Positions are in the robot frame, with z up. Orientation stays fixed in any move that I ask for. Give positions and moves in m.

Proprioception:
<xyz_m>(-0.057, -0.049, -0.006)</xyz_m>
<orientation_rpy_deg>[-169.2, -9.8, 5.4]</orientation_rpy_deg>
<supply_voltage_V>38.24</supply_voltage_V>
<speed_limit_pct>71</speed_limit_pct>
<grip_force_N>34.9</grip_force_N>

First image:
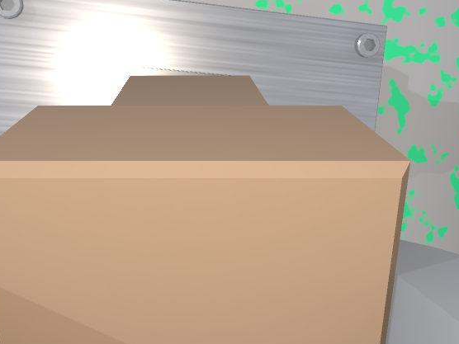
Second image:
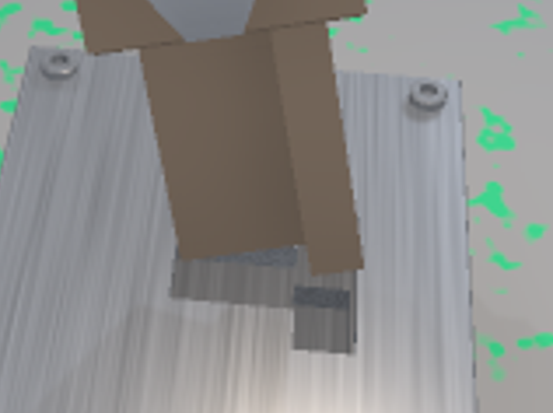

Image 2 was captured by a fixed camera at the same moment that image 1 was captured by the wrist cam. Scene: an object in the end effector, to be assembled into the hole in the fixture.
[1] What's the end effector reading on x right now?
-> -0.057 m
